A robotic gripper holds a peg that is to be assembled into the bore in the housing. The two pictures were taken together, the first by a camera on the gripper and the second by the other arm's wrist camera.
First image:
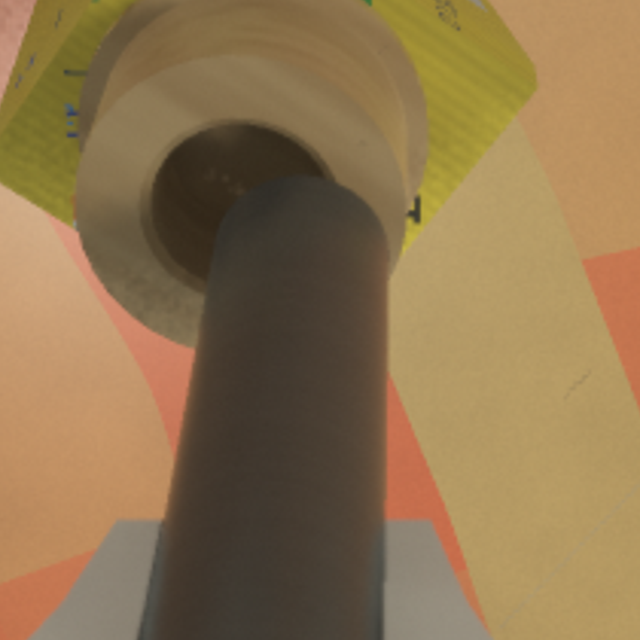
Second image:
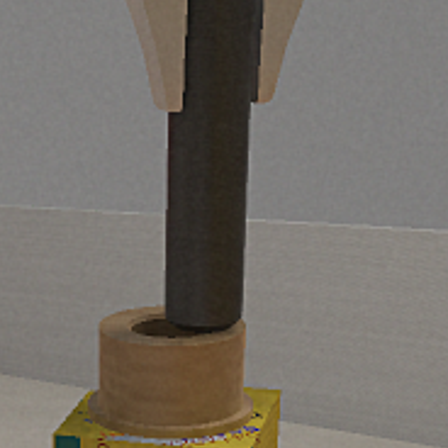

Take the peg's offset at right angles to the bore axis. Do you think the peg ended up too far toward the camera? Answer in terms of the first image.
No

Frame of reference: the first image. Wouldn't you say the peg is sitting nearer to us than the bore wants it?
No

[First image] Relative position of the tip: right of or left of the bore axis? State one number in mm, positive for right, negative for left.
5.6

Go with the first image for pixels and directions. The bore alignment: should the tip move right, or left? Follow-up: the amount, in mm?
5.6 mm left
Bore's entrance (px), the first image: (241, 212)
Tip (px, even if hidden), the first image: (303, 245)
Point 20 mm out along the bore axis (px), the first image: (222, 325)
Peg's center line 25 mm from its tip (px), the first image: (288, 394)
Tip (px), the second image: (202, 325)
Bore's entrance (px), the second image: (171, 325)
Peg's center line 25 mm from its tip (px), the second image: (206, 198)
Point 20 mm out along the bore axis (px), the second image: (173, 225)
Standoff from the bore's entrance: 0.2 mm
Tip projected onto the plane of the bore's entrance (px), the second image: (202, 326)
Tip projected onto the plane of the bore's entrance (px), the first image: (303, 244)

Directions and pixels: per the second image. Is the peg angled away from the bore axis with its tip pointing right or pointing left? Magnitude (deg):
0°
